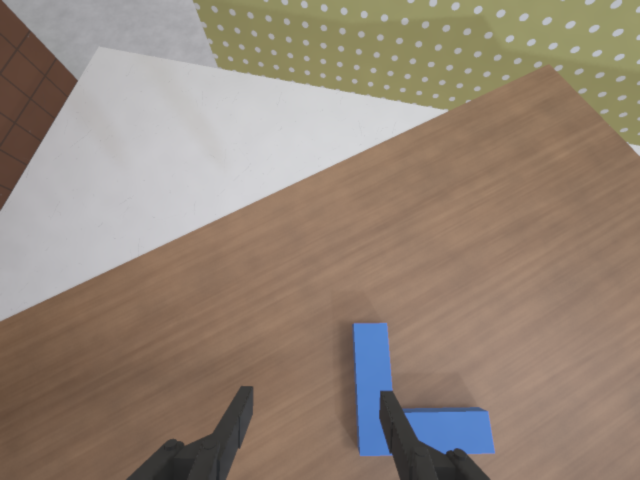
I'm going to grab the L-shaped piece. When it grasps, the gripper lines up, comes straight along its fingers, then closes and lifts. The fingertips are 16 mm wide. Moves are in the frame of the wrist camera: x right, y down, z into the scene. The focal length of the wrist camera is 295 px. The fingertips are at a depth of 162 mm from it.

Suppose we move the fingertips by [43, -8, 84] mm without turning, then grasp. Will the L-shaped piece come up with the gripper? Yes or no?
Yes

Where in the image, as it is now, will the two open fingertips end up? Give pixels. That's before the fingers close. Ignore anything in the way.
[327, 335] and [410, 337]

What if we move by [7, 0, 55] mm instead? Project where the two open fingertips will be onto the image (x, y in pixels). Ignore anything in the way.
[279, 359] and [373, 362]

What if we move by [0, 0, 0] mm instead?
[254, 400] and [380, 404]
